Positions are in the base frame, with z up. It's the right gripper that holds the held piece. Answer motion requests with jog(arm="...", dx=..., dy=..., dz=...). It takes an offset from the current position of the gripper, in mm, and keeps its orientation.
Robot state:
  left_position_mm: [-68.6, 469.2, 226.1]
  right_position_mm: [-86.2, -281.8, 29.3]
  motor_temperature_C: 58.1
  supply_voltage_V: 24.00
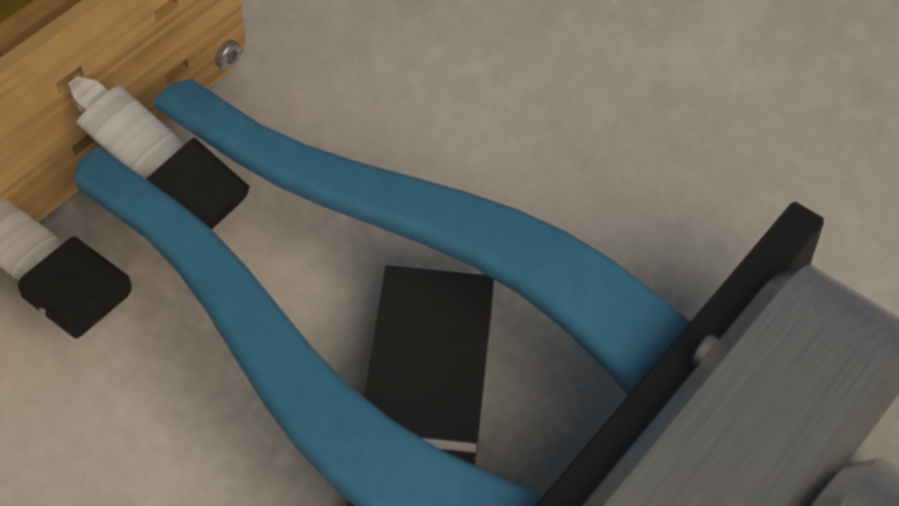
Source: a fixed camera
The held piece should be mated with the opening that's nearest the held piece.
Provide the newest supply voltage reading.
24.00 V

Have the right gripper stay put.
jog(arm="right", dx=0.0, dy=0.0, dz=0.0)
